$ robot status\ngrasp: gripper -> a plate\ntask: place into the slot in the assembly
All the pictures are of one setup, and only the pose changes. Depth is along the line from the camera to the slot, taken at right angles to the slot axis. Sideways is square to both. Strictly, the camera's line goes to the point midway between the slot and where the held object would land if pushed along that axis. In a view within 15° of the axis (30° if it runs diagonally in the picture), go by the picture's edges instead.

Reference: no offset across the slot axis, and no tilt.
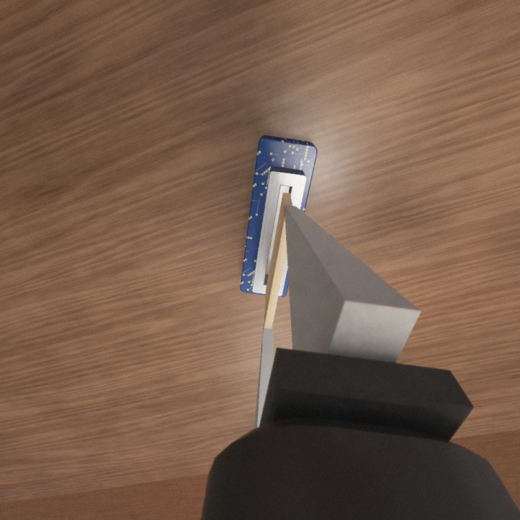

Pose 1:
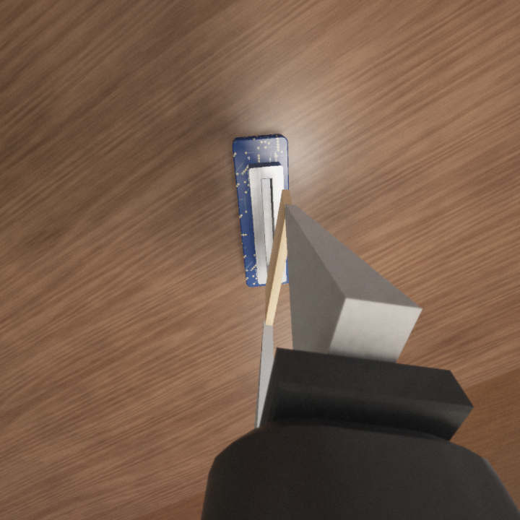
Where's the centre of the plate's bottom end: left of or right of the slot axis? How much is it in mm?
2.3 mm right
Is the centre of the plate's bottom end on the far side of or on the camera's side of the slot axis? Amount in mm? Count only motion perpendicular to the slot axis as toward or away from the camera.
1.7 mm to the camera's side
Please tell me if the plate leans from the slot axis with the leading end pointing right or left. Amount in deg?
6.5° right
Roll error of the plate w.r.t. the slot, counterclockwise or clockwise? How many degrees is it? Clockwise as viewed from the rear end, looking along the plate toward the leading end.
10.7° clockwise
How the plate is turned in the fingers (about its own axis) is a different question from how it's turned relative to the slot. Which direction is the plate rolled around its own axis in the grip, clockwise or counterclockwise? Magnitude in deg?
0.7° counterclockwise
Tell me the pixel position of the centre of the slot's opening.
(269, 230)
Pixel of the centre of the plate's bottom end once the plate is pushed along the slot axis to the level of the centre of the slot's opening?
(272, 227)

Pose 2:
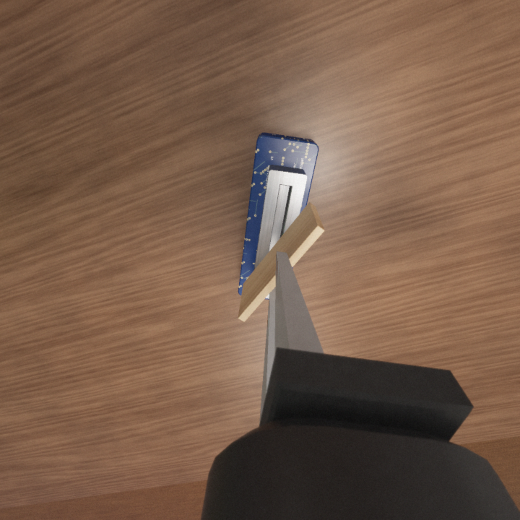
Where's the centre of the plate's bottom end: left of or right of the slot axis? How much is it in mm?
0.3 mm right
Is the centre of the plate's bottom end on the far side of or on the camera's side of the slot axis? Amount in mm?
2.9 mm to the far side
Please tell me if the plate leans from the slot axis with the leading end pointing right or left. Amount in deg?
0.0°
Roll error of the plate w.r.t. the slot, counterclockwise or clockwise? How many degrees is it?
27.2° clockwise
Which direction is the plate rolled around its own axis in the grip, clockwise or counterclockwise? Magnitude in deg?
27.2° clockwise
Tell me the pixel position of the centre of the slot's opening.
(275, 242)
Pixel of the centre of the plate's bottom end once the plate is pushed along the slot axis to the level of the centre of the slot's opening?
(276, 246)

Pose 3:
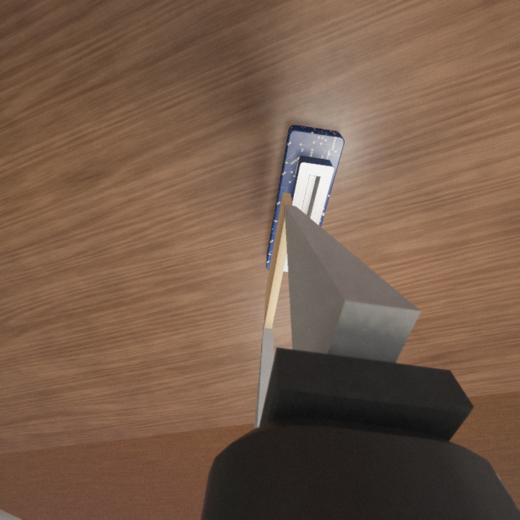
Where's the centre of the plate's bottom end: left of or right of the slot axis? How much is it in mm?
17.9 mm left
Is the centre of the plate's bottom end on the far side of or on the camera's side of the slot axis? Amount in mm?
3.7 mm to the camera's side
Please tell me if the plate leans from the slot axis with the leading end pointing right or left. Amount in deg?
1.6° left
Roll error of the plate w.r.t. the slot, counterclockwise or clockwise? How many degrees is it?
0.0°
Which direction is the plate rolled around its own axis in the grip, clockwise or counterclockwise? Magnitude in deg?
0.0°
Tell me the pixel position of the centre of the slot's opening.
(303, 224)
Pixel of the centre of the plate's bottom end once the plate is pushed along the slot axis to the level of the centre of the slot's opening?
(277, 221)

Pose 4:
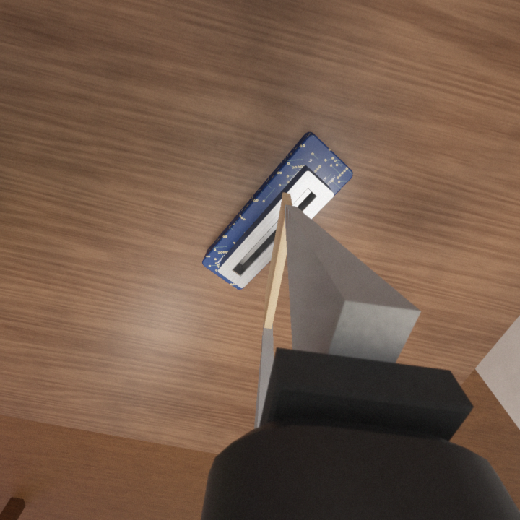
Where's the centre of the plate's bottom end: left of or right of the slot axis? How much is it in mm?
3.2 mm right
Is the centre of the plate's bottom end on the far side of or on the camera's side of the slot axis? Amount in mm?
6.4 mm to the far side
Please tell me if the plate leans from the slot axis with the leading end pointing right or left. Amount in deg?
0.2° left
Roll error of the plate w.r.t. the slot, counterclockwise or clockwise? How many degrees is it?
32.0° counterclockwise
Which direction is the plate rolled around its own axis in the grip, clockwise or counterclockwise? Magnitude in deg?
0.0°
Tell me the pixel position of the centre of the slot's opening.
(271, 235)
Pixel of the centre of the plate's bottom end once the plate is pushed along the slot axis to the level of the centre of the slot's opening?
(276, 245)

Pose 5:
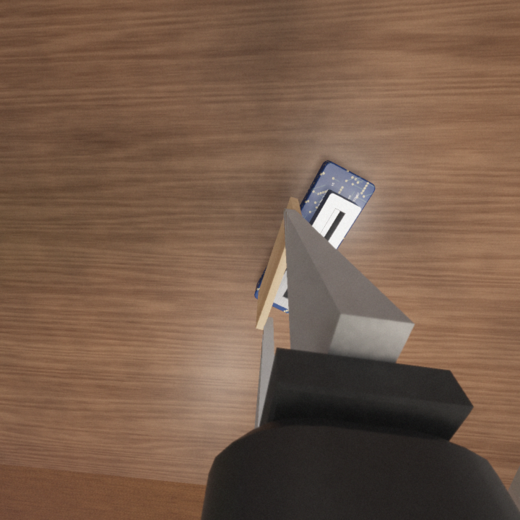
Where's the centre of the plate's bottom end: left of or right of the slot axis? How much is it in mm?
22.1 mm left
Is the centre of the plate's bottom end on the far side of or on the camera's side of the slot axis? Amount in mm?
11.6 mm to the camera's side
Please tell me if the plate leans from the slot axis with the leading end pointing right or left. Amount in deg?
2.8° left
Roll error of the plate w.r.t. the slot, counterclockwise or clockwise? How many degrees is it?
9.8° counterclockwise
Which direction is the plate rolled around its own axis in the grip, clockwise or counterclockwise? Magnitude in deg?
7.8° clockwise
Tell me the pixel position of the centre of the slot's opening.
(311, 257)
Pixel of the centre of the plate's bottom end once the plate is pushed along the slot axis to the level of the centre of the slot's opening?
(277, 242)

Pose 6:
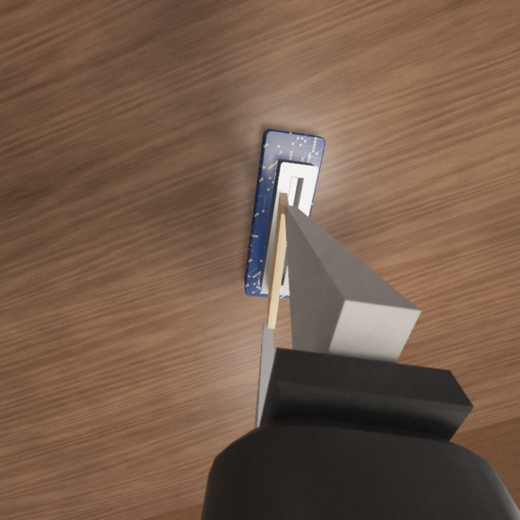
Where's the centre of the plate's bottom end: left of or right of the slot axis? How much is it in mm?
8.2 mm left
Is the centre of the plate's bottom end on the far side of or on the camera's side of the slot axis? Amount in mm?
3.1 mm to the far side
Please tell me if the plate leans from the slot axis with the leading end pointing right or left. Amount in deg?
7.1° right
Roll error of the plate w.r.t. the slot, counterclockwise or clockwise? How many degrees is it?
3.1° counterclockwise
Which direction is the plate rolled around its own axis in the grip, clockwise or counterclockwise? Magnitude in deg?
3.1° counterclockwise
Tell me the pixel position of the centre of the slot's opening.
(287, 235)
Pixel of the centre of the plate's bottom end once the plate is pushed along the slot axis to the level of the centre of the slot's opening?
(276, 245)

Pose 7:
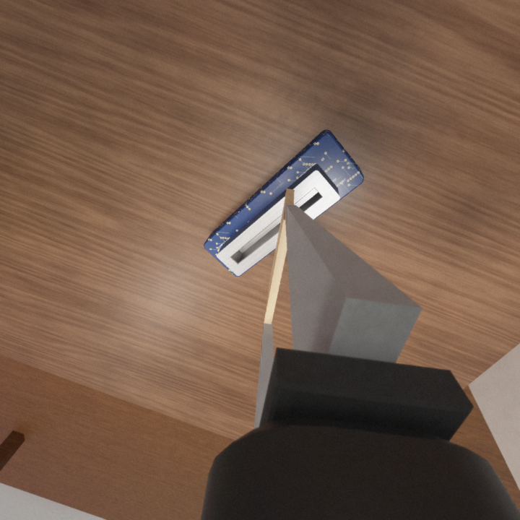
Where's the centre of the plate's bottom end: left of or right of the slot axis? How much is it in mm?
6.4 mm right
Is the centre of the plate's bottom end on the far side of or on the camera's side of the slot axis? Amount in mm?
4.5 mm to the far side
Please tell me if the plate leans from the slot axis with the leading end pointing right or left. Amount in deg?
3.5° left
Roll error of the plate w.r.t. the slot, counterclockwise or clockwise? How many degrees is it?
38.3° counterclockwise
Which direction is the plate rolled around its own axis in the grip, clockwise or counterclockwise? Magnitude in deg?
0.1° counterclockwise
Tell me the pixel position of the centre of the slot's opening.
(272, 229)
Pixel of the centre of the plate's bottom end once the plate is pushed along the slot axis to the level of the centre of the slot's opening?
(281, 238)
